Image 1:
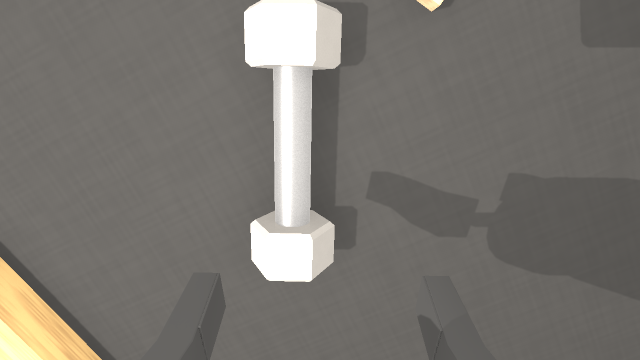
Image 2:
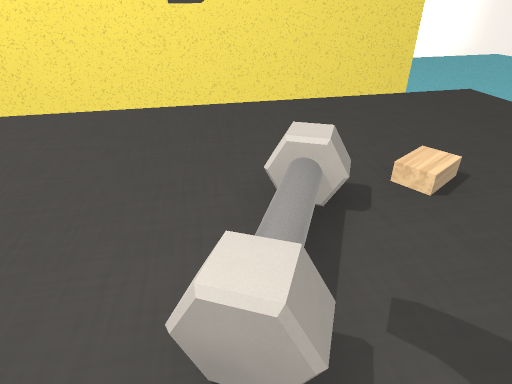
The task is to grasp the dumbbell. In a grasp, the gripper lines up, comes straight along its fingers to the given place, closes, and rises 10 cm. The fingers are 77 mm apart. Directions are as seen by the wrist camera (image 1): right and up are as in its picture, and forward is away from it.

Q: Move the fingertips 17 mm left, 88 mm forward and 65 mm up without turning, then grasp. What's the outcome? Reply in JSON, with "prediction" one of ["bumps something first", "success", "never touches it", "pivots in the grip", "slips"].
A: {"prediction": "success"}

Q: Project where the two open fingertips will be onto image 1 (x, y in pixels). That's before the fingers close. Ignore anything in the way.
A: [234, 146] and [353, 148]

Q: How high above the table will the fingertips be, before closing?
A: 26 mm
